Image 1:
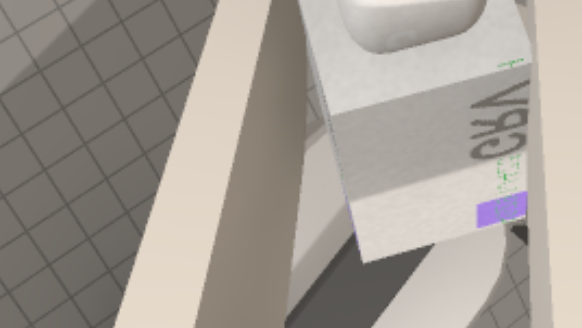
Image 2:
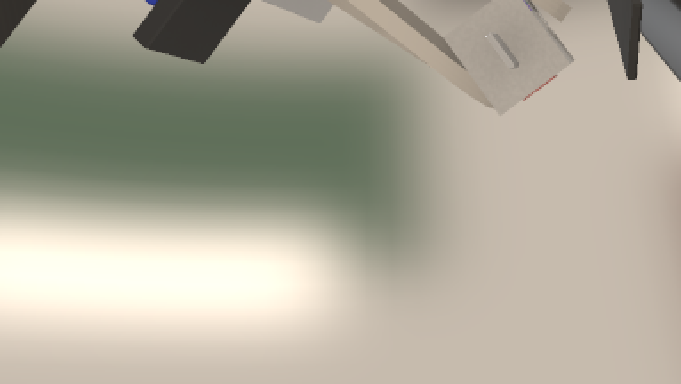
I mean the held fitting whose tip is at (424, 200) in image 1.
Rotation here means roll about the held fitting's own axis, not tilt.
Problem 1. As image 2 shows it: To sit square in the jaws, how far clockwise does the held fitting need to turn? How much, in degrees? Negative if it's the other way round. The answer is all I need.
-17
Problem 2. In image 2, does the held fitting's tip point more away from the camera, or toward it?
Toward
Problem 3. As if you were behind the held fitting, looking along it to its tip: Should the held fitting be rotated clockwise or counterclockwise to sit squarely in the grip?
Clockwise
